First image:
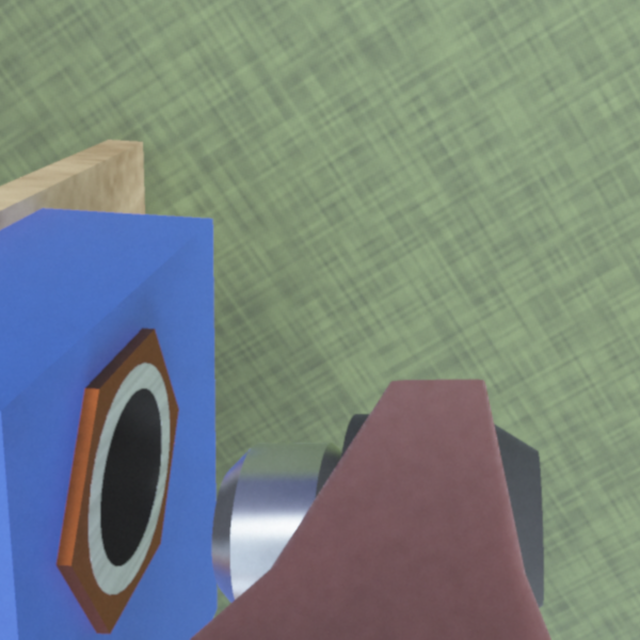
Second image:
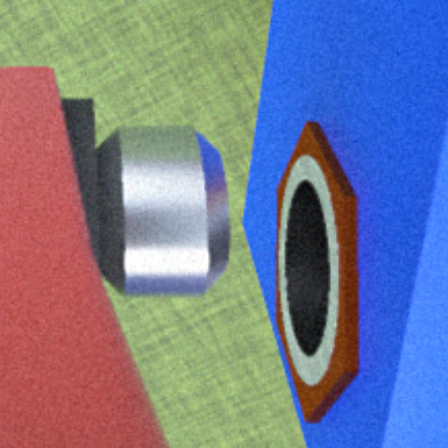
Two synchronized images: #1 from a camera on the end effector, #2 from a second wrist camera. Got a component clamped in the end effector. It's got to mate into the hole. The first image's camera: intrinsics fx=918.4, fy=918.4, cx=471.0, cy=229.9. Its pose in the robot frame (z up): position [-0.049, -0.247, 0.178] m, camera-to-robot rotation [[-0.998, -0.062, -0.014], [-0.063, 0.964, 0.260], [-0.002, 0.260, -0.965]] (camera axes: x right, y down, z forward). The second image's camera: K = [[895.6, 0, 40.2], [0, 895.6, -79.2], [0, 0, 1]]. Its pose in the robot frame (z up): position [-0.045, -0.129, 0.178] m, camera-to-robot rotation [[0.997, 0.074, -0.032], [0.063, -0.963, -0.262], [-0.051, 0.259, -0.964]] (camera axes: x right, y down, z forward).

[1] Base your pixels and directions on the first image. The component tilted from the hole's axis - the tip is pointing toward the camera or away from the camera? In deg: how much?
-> 3.9° away

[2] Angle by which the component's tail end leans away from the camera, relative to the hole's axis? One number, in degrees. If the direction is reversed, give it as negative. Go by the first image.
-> -3.9

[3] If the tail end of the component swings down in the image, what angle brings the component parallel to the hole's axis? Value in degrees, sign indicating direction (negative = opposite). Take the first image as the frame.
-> 3.6

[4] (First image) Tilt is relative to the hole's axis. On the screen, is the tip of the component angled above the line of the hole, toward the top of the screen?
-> No

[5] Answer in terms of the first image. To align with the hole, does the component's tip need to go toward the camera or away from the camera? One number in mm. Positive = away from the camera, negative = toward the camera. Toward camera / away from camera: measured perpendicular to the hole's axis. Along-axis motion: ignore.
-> -3.5

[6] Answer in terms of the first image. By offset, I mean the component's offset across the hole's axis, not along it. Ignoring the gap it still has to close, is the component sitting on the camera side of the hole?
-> No
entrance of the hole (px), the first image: [133, 475]
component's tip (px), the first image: [230, 529]
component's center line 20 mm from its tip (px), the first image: [408, 527]
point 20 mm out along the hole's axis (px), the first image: [316, 485]
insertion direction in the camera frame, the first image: [-1.00, -0.06, -0.01]
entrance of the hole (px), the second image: [305, 265]
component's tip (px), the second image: [219, 208]
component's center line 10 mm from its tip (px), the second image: [130, 209]
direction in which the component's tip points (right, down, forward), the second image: [1.00, -0.02, -0.03]
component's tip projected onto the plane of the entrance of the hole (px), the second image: [312, 216]
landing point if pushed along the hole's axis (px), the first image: [136, 523]

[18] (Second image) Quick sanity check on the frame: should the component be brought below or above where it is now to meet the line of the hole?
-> Below

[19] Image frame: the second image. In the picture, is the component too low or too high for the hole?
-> It's too high in the picture.
